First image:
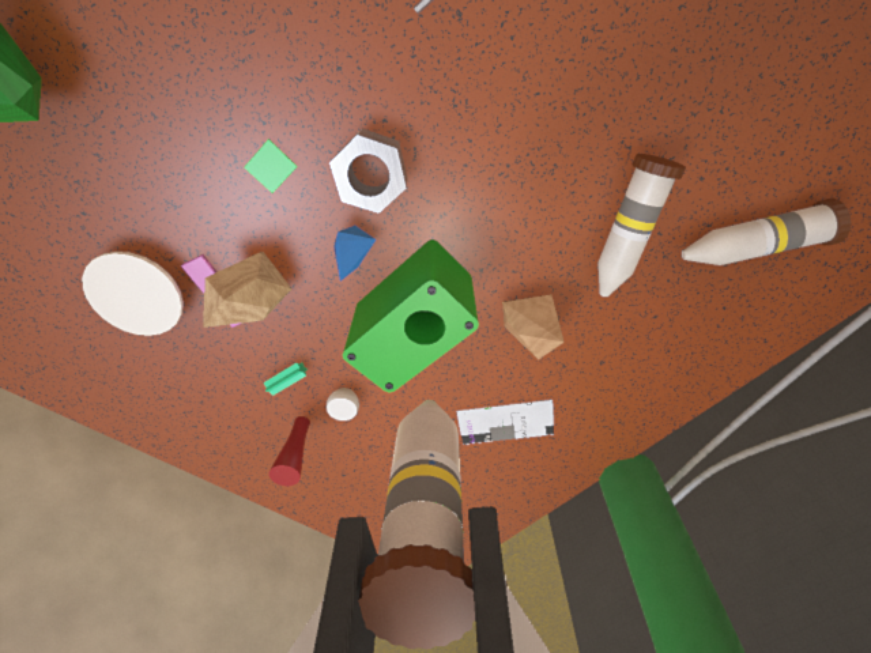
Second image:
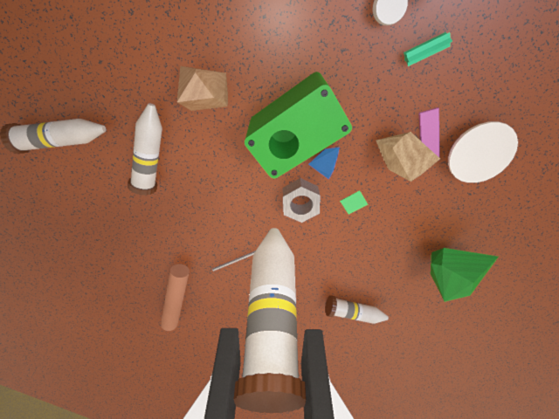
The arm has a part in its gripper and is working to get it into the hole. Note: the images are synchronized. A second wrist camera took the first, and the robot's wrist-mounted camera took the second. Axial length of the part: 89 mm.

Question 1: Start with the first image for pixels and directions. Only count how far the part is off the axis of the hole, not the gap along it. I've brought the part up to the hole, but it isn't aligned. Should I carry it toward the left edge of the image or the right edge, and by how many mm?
The left edge, 3.1 mm

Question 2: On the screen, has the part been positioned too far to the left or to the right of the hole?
It has been positioned too far to the right.

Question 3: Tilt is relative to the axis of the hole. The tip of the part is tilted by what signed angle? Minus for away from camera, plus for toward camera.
-10°

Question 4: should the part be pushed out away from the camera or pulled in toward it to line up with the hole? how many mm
pushed out away from the camera, 20.4 mm

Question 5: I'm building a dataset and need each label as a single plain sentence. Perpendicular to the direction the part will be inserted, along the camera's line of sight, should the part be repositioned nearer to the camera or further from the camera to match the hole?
It should be repositioned further from the camera.

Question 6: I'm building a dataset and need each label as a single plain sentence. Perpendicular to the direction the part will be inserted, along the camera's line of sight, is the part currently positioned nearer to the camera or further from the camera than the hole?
It is positioned nearer to the camera.
